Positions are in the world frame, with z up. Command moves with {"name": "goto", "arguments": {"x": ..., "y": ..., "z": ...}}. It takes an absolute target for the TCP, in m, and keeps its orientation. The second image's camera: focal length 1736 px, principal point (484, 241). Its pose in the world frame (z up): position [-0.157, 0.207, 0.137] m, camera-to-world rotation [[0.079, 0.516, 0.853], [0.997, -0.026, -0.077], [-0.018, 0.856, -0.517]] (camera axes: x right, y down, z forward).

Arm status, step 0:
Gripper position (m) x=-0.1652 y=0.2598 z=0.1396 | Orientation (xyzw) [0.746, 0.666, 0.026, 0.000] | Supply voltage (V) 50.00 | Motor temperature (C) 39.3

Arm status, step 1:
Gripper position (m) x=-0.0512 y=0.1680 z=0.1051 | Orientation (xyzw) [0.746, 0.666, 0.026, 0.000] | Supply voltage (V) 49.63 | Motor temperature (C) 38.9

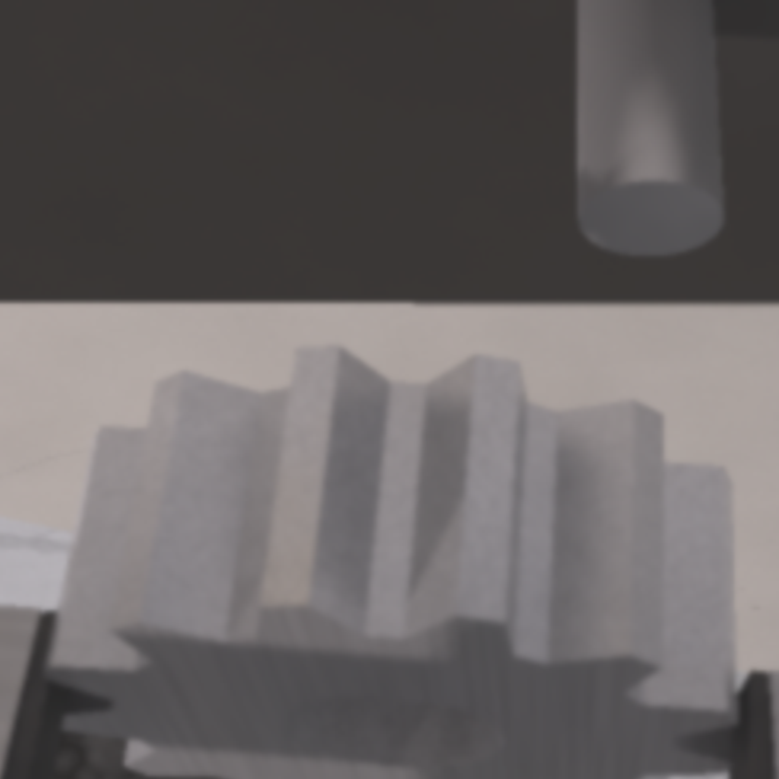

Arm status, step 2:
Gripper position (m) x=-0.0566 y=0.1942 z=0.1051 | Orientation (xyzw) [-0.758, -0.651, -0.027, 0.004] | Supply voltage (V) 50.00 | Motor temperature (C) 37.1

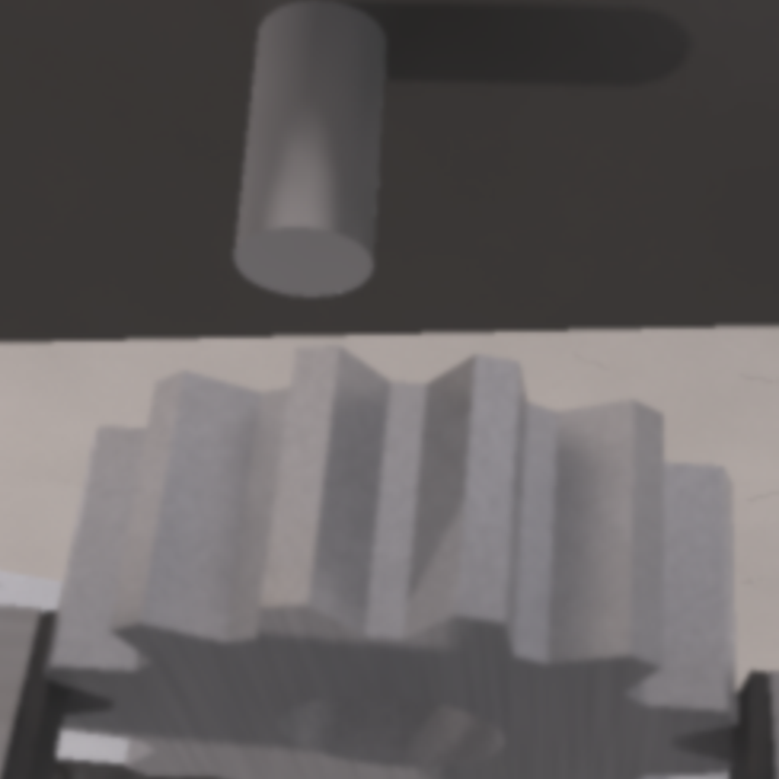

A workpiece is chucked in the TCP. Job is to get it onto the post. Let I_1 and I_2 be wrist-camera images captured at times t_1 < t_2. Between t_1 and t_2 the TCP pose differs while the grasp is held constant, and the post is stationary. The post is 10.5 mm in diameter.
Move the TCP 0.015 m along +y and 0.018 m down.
{"name": "goto", "arguments": {"x": -0.0566, "y": 0.2092, "z": 0.0871}}

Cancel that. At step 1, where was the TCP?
x=-0.0512 y=0.1680 z=0.1051
